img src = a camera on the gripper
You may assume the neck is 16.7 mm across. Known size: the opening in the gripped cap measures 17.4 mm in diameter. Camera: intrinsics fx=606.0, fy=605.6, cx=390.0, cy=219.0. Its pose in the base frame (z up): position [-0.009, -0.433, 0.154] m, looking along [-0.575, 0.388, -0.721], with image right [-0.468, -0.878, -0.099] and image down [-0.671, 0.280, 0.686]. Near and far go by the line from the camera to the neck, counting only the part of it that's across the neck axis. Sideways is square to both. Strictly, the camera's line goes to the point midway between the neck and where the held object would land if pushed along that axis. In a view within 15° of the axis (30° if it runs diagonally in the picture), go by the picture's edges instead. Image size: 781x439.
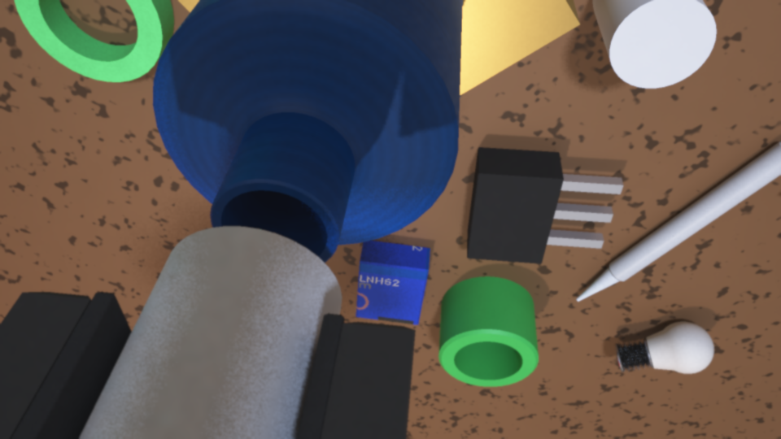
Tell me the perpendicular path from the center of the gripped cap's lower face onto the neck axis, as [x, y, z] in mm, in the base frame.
[2.3, -2.5, 0.0]
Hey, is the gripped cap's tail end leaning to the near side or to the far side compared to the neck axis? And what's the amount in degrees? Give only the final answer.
0°
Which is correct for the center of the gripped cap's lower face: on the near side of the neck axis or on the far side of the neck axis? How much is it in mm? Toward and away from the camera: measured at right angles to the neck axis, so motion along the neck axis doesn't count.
far side, 3.4 mm
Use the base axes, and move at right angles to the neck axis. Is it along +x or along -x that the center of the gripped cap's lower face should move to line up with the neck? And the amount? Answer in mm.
+x, 2.3 mm
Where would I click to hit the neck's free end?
(274, 230)
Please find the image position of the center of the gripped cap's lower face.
(255, 287)
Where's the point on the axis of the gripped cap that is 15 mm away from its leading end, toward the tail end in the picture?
(219, 396)
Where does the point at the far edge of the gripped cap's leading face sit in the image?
(240, 333)
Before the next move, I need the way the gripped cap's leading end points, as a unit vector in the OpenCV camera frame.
[0.10, -0.69, 0.72]
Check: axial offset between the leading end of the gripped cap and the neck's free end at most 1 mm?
no
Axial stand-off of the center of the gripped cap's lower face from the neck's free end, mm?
6.8 mm
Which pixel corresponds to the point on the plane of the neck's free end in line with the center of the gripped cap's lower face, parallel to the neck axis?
(269, 247)
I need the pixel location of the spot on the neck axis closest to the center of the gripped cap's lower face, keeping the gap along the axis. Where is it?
(260, 270)
